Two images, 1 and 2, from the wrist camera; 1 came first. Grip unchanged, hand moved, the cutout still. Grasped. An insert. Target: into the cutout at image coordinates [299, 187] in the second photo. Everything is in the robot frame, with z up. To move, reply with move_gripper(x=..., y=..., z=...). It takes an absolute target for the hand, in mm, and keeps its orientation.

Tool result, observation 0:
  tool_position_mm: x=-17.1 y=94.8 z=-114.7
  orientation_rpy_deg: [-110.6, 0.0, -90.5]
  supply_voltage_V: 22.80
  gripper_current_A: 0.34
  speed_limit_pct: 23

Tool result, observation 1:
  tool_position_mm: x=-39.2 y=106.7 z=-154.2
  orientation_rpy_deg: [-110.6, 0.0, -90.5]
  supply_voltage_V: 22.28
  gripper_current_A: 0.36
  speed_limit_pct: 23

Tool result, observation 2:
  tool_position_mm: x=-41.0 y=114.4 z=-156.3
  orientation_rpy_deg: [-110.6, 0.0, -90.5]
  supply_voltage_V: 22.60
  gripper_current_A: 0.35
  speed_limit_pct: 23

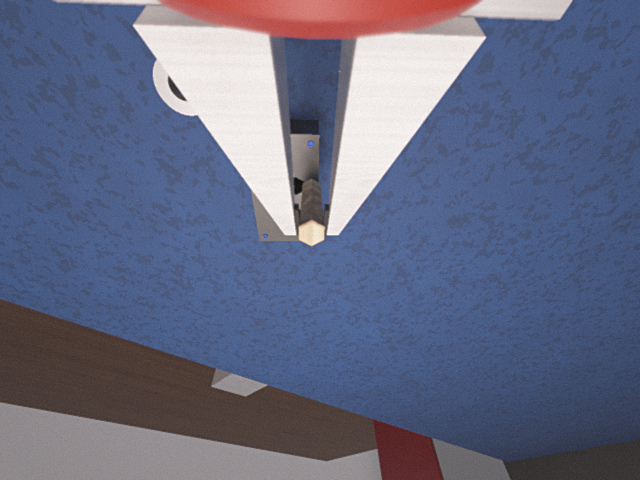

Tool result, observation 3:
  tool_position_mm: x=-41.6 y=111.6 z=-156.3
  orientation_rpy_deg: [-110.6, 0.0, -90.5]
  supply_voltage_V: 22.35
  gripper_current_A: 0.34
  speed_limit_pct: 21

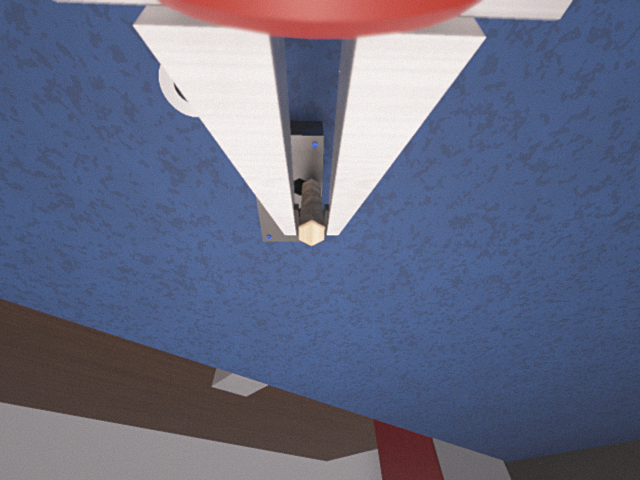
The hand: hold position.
move_gripper(x=-41.6, y=111.6, z=-156.3)
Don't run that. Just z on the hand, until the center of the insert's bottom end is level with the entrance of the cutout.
move_gripper(x=-41.6, y=111.6, z=-158.6)
